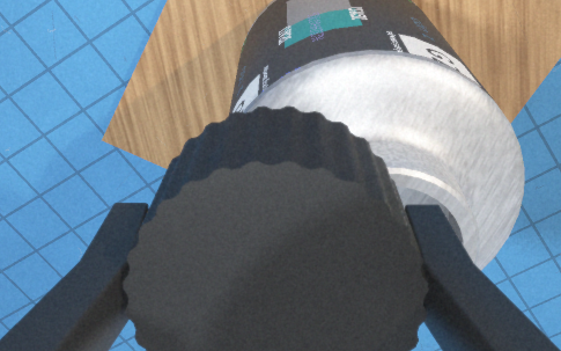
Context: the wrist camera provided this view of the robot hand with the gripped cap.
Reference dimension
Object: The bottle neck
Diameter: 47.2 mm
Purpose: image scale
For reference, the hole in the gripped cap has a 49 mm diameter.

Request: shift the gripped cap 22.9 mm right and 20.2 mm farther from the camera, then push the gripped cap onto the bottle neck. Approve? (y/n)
No. Tilt the gripped cap's tail end 6° farther from the camera, pivoting on its leading end. Then make that move, and push it straight on.
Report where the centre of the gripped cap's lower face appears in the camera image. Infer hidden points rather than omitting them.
(277, 220)
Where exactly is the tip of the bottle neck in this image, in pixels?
(382, 253)
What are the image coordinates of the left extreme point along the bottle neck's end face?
(290, 262)
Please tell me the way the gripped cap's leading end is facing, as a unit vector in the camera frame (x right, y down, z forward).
[0.03, -0.24, 0.97]
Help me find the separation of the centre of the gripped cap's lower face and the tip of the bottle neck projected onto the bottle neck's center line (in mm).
9.4 mm
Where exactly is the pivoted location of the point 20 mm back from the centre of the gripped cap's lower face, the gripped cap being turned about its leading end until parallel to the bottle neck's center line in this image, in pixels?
(277, 291)
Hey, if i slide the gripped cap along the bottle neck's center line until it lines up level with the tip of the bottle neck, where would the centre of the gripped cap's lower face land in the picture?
(278, 193)
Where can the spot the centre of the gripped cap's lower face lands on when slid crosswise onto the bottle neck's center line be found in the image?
(390, 282)
